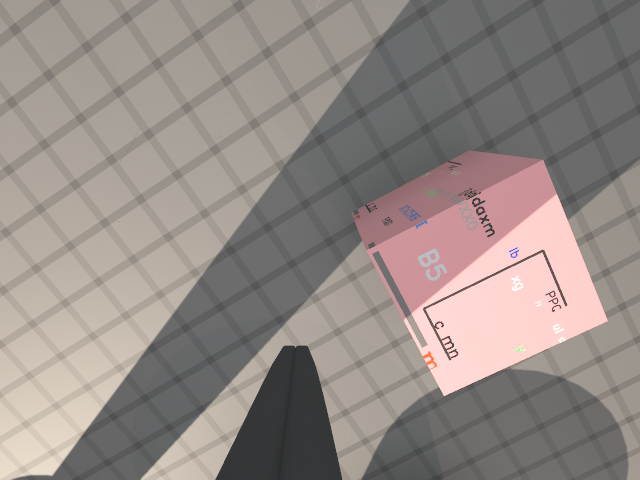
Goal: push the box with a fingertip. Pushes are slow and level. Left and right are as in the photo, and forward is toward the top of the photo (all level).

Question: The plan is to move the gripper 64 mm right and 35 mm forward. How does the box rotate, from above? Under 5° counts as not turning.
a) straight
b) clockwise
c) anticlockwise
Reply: a

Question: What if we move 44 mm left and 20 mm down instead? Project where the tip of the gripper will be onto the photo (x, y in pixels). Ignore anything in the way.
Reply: (207, 335)

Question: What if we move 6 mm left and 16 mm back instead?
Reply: (283, 387)

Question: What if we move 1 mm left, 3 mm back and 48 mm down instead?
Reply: (298, 316)

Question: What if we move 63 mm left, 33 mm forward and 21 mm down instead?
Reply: (163, 271)

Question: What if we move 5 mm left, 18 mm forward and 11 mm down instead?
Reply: (285, 308)

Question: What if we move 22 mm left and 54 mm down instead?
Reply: (262, 306)

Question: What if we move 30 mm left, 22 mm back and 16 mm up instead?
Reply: (221, 424)

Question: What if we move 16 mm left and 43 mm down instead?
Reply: (270, 315)
